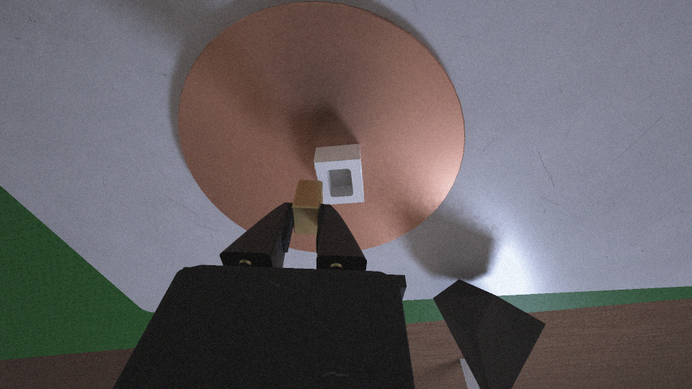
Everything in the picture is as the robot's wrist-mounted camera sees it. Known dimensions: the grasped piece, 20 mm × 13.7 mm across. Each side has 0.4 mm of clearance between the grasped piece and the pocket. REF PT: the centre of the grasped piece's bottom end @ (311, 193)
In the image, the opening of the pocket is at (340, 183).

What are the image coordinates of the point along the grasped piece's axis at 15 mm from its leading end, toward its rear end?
(307, 210)

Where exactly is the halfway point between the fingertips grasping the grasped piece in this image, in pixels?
(307, 209)

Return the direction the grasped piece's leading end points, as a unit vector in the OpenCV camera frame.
[0.01, -0.61, 0.79]

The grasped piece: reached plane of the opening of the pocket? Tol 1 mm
No

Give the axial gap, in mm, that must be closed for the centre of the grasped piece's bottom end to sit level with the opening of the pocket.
9.2 mm

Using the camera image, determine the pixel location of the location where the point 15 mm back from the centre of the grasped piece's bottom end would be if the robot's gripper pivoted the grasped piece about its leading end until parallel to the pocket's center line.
(307, 211)

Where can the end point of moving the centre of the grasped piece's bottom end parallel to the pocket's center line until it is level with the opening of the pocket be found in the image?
(312, 183)

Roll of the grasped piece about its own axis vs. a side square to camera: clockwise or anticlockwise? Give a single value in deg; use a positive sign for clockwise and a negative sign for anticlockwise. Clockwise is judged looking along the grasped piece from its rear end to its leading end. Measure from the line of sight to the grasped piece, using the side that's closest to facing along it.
-10.1

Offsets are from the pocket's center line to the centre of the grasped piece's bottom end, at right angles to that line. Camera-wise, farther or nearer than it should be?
Farther

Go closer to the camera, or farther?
Closer.

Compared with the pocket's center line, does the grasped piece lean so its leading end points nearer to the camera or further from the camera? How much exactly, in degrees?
Further, 2.3°

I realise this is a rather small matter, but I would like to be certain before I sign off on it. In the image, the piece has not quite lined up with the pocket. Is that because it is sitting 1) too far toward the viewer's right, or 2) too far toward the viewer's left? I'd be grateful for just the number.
2

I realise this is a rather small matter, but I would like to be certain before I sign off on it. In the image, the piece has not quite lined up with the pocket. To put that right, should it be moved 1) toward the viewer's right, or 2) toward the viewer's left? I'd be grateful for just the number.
1

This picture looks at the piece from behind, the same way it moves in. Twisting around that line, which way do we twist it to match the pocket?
Counterclockwise.

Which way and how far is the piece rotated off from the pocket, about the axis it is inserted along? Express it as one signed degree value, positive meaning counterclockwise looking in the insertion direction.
-8.5°
